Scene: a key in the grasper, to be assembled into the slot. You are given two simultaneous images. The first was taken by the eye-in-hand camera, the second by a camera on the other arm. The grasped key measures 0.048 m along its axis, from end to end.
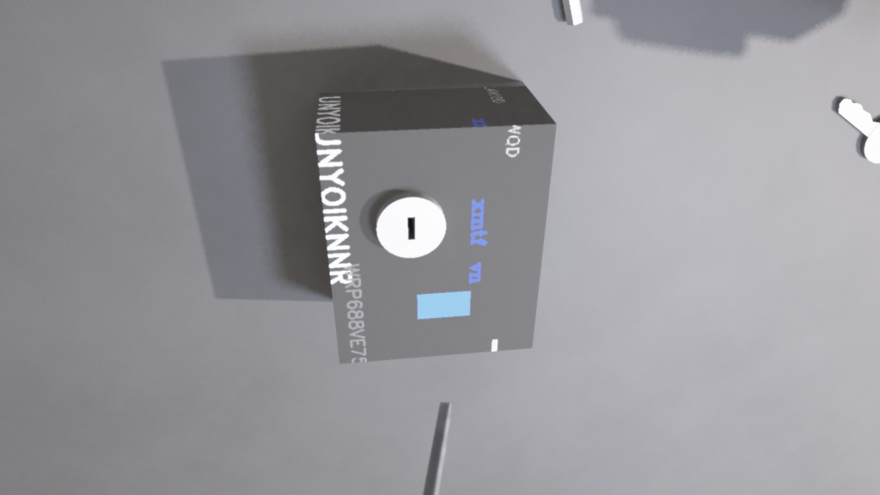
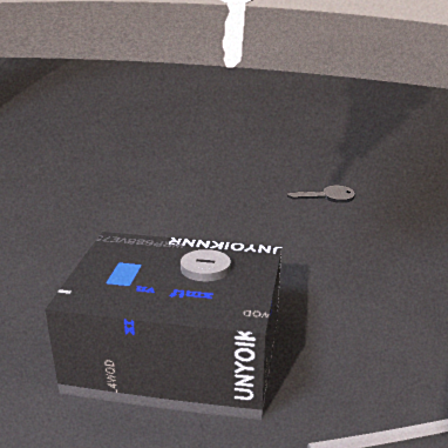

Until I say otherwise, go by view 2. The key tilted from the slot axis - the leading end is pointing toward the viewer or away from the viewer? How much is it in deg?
15° toward
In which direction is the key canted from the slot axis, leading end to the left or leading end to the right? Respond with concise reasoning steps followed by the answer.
Leading end at (230, 67)
20 mm back along its center line: (234, 18)
If it were straight, that would be at (231, 18)
The difference has a component of 2.4 px to the right
At about 2.51 px/mm, that's 2.4 / 2.51 = 1.0 mm
Its rear end leans asin(1.0 / 20) = 3° that way, so its leading end points to the left
Final answer: left
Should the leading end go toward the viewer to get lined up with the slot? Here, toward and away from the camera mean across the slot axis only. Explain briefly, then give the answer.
View 2: leading end at (230, 67), slot at (205, 261)
View 1: leading end at (446, 406), slot at (411, 228)
Let g be the gap along the axis, d the offset away from view 2's camera, and s the offset to the right in view 2
s ≈ 9.4 mm
In view 2 it looks 77.3 mm out along the axis: 0.88 g + 0.48 d - 0.01 s = 77.3
In view 1 it looks 0.6 mm across the axis (right is positive): -1.0 d - 0.04 s = 0.6
Solving: g = 88.5 mm, d = -1.0 mm
Final answer: no
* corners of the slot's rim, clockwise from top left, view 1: (407, 217), (415, 216), (415, 239), (407, 240)
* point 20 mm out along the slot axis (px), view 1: (417, 261)
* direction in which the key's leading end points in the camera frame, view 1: [0.14, -0.52, 0.85]
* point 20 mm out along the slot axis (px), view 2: (205, 221)
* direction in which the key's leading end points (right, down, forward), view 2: [-0.07, 0.98, 0.19]
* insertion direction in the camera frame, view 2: [-0.05, 0.90, 0.44]
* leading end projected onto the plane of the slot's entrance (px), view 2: (226, 262)
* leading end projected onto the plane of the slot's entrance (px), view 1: (408, 203)
